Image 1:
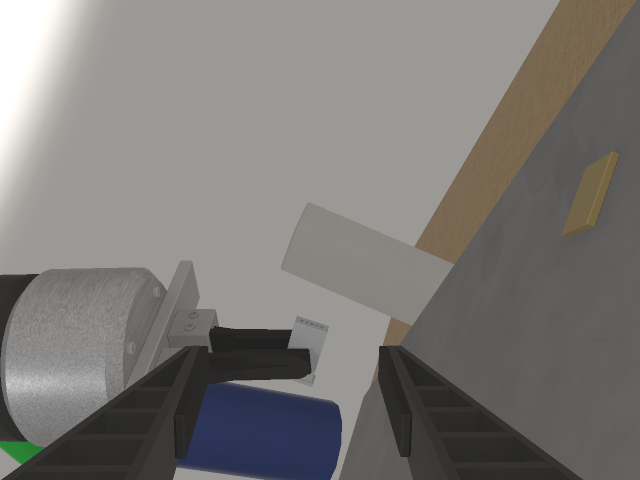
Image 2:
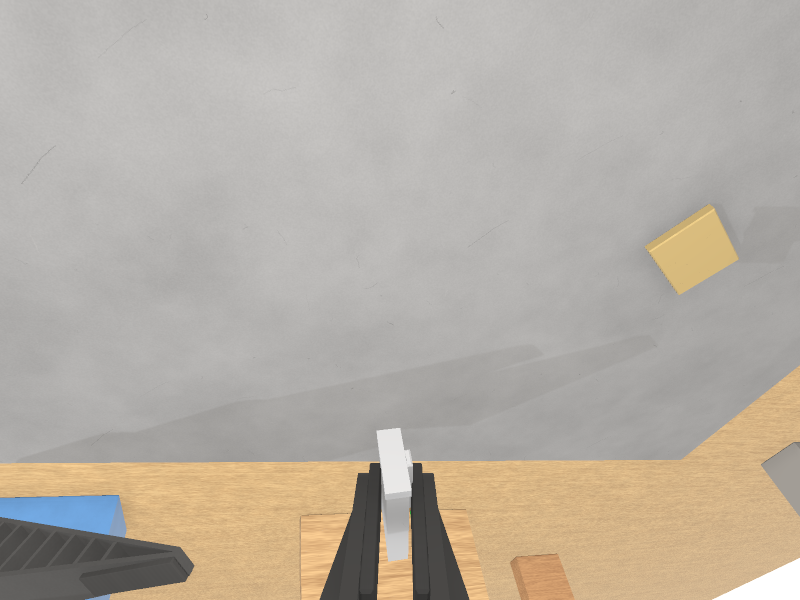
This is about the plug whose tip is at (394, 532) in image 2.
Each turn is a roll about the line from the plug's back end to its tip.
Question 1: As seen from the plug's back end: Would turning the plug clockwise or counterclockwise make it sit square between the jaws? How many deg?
clockwise, 8°
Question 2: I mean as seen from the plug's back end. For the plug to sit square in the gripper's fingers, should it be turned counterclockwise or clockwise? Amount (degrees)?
clockwise, 8°
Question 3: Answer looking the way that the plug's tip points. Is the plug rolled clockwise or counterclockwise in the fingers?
counterclockwise
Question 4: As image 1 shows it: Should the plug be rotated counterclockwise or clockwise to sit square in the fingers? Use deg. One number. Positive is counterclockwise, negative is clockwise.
+8
